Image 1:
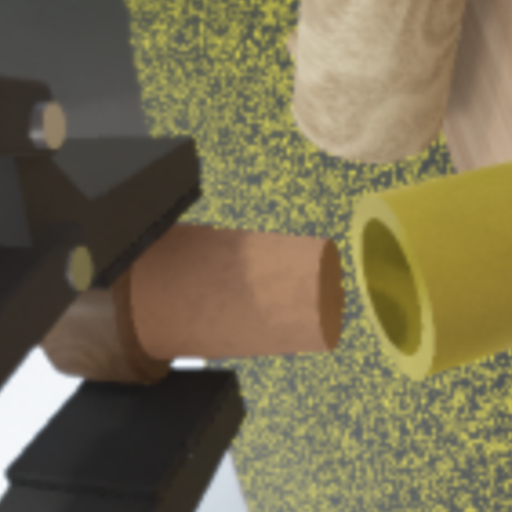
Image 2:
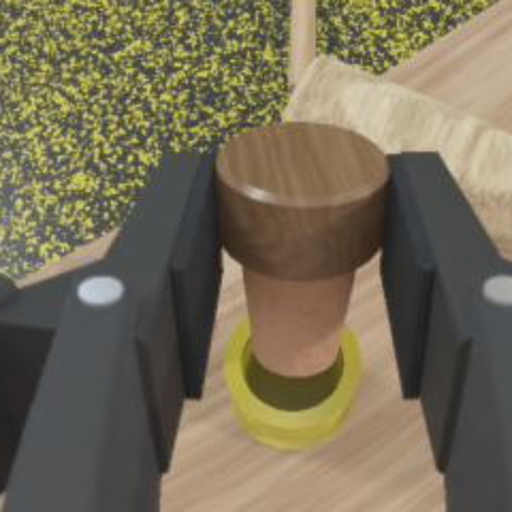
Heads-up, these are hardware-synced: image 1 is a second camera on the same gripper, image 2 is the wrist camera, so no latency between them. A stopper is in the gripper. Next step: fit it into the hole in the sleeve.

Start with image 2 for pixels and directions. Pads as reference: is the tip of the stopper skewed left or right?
left
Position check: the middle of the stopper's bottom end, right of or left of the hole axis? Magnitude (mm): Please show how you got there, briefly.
Tip at (295, 347), hole at (292, 362)
Gap along the axis ≈ 8.1 mm
Pushed straight in, it lands at (295, 355)
Its miss has a component of 2.6 px right
Scale that way ≈ 5.24 px/mm
Offset = 2.6 / 5.24 = 0.5 mm
Final answer: 0.5 mm right
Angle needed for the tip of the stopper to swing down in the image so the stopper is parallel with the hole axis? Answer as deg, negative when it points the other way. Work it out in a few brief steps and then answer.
Tip at (295, 347)
30 mm back along its center line: (301, 212)
If it were straight, that would be at (297, 305)
The difference has a component of 104.2 px up in the image
At about 6.19 px/mm, that's 104.2 / 6.19 = 16.8 mm
Its tail end leans asin(16.8 / 30) = 34° that way, so its tip points down in the image
Final answer: -34
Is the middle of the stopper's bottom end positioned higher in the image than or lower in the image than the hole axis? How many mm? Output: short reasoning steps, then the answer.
Tip at (295, 347), hole at (292, 362)
Gap along the axis ≈ 8.1 mm
Pushed straight in, it lands at (295, 355)
Its miss has a component of 7.0 px up in the image
Scale that way ≈ 4.91 px/mm
Offset = 7.0 / 4.91 = 1.4 mm
Final answer: 1.4 mm higher
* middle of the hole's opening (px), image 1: (389, 287)
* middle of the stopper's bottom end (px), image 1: (331, 295)
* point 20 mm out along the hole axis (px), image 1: (253, 323)
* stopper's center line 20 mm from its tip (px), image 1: (194, 291)
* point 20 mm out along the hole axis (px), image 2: (293, 341)
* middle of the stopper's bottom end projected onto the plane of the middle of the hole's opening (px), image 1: (385, 280)
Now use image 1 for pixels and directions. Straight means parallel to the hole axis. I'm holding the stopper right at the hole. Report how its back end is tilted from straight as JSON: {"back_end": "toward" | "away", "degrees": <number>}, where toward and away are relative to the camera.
{"back_end": "away", "degrees": 31}
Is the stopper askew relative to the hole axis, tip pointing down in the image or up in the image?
down
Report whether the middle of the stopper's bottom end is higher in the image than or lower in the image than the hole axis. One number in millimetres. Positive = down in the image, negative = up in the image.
-1.1
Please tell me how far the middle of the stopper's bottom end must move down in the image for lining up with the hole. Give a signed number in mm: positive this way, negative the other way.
1.1
